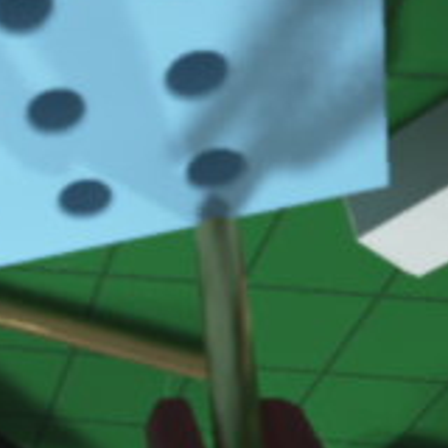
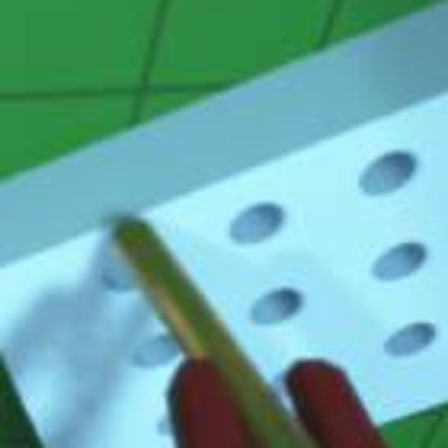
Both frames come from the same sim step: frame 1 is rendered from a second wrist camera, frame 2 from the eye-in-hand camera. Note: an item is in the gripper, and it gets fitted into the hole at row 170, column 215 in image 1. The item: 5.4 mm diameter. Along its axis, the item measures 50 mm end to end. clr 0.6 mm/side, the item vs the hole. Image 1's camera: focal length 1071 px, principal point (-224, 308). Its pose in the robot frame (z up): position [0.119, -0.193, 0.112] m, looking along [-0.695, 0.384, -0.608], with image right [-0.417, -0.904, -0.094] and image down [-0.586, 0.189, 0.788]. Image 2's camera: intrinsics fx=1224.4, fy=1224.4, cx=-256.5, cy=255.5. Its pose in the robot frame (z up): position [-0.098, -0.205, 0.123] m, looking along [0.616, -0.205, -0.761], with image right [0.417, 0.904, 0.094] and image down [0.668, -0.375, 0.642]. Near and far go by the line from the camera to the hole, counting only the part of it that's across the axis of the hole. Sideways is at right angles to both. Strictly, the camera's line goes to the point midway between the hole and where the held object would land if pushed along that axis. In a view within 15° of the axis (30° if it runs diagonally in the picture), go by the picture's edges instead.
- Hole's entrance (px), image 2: (131, 275)
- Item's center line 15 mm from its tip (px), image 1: (226, 329)
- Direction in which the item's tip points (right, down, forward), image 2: [-0.14, -0.58, 0.80]
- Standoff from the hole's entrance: 2.3 mm
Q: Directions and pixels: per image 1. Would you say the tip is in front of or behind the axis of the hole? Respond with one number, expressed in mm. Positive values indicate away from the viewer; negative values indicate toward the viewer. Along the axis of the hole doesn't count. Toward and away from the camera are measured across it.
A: +8.3
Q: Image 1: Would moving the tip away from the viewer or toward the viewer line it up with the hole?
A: Toward
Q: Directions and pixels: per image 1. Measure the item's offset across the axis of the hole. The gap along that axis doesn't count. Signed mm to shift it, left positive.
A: -1.3 mm
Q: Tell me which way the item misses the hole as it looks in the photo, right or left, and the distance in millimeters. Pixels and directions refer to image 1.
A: Left, 1.3 millimeters
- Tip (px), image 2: (133, 237)
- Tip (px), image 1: (216, 230)
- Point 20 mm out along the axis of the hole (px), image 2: (192, 393)
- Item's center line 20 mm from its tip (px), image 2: (209, 346)
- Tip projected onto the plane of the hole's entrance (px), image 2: (126, 225)
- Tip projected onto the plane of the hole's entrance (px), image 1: (213, 216)
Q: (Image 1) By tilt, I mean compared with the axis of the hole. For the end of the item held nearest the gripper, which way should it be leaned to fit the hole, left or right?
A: right
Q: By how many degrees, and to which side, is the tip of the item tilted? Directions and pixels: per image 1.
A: 4° to the right
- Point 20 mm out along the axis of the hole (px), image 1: (243, 299)
